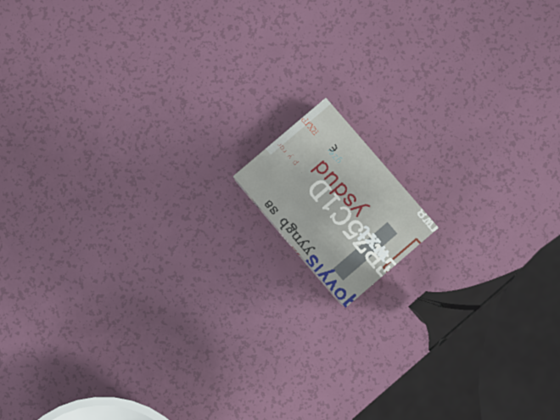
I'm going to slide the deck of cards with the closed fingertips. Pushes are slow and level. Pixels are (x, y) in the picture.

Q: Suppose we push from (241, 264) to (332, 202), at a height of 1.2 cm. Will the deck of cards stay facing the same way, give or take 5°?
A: Yes.
